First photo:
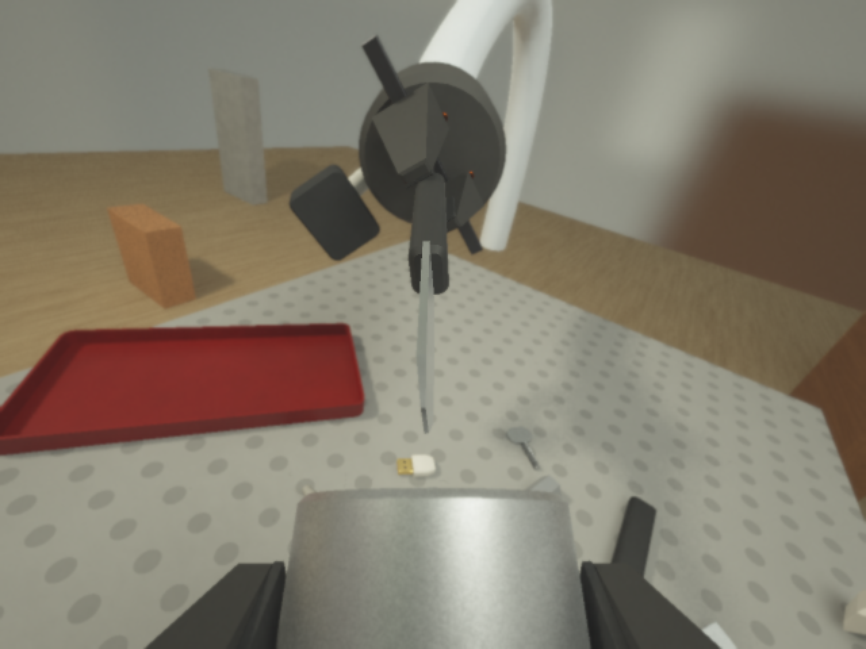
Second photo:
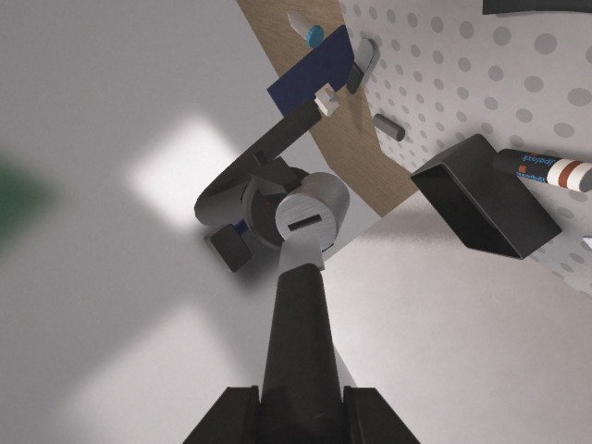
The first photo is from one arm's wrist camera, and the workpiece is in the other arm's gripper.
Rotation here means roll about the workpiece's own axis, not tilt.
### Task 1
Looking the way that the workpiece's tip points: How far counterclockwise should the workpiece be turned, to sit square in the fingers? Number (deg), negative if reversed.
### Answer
-24
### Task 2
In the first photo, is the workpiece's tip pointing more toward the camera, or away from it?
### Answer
Toward
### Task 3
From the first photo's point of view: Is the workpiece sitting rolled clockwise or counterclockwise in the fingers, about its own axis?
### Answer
Clockwise
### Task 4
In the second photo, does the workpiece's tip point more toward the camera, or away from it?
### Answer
Away
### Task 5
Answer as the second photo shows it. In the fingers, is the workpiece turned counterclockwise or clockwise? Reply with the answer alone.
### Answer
Counterclockwise
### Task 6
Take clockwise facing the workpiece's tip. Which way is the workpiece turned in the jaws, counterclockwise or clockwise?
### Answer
Clockwise
